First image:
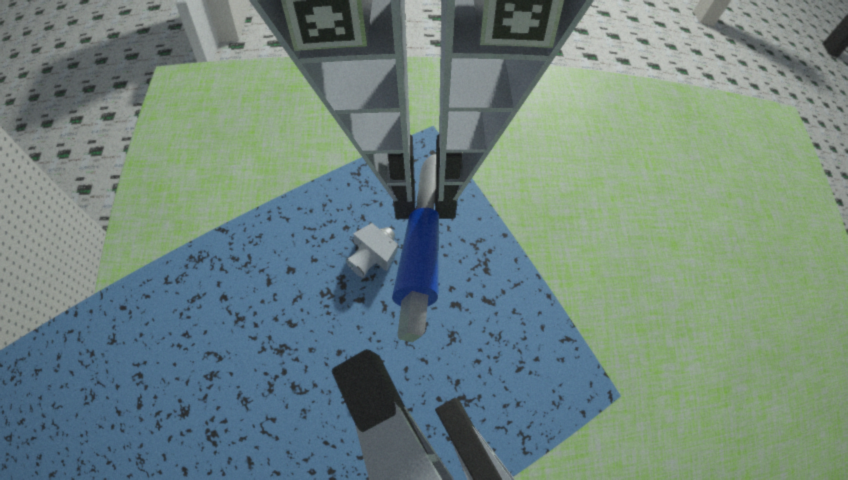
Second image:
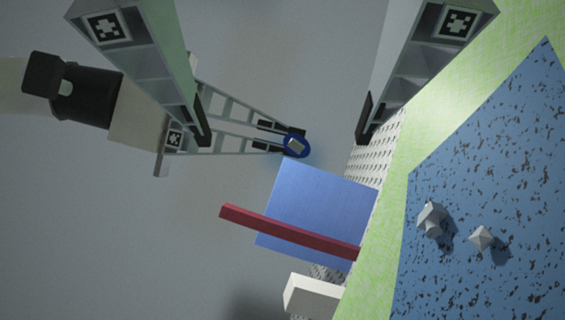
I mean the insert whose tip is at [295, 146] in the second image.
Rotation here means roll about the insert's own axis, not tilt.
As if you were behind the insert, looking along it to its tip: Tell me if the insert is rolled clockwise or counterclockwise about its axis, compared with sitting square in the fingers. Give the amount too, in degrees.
Counterclockwise, 23°

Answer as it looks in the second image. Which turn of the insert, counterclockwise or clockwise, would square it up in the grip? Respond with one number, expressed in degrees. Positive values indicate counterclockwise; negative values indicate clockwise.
23

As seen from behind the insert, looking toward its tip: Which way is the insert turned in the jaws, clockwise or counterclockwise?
Counterclockwise

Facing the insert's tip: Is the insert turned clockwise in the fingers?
Yes
